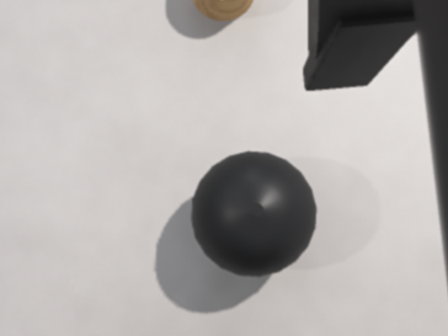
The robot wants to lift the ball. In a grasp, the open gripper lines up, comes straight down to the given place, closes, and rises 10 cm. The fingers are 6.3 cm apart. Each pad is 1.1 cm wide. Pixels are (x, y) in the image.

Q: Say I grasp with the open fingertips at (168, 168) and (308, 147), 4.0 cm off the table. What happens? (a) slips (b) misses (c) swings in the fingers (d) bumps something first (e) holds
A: a
